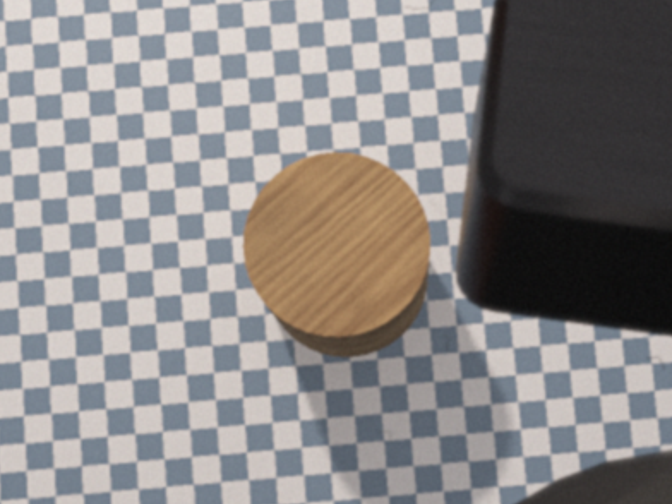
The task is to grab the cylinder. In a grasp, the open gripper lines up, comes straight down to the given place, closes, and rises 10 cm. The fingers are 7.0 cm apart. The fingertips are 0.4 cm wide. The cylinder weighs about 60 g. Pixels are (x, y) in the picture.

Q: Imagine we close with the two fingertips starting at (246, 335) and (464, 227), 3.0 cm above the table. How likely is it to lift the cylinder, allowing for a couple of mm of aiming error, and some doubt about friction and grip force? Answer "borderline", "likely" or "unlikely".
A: likely
